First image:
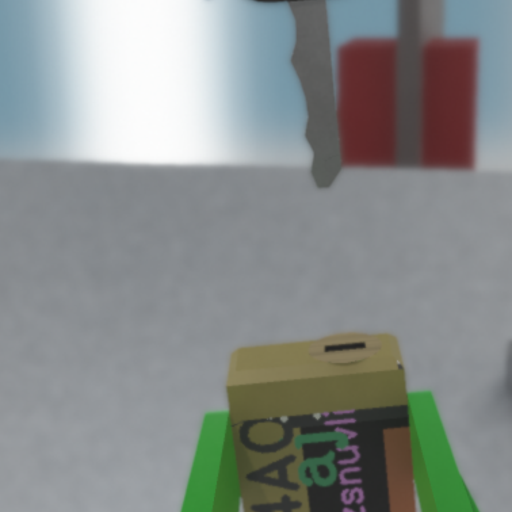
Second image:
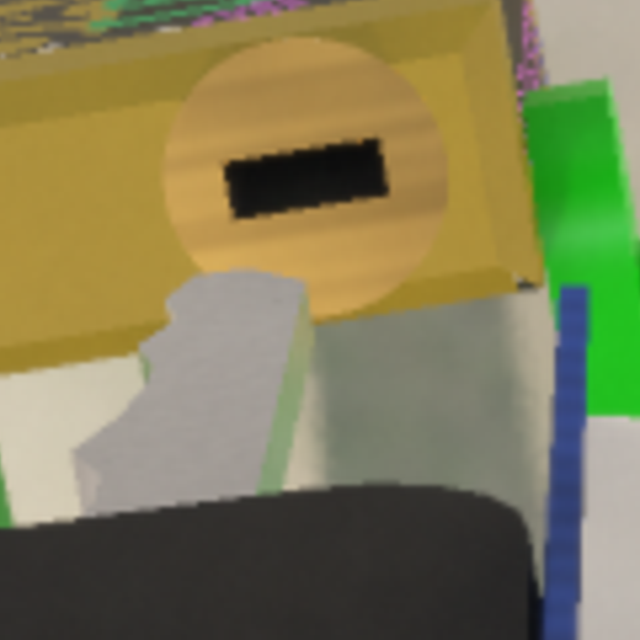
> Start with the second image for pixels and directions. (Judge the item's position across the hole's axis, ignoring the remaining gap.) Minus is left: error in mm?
-1.1 mm

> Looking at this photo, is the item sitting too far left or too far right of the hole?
It's sitting too far left.

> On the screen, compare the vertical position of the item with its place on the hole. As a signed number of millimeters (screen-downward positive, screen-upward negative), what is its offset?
-1.4 mm

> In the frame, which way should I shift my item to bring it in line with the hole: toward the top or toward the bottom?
bottom
